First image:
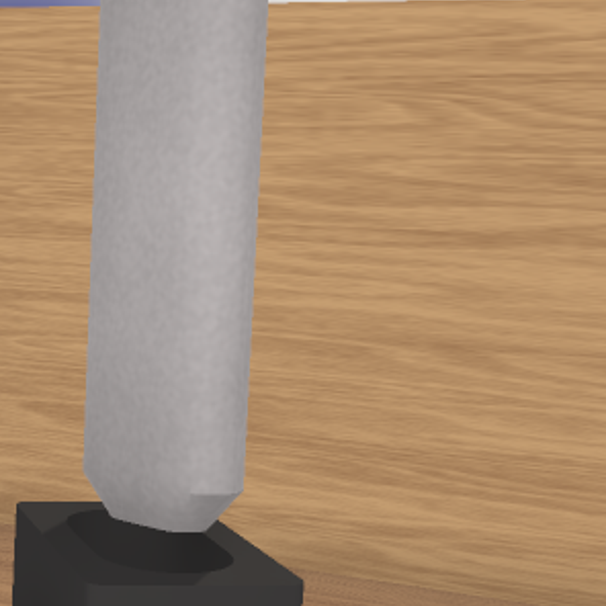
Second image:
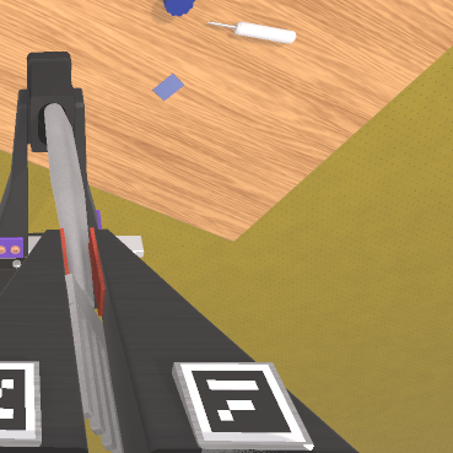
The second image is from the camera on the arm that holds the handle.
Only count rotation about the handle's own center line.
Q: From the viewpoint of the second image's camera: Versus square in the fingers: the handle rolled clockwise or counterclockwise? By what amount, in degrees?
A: 27° counterclockwise
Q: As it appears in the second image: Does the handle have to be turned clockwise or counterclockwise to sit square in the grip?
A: Clockwise
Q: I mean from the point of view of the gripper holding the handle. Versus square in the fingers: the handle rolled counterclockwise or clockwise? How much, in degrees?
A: 27° counterclockwise
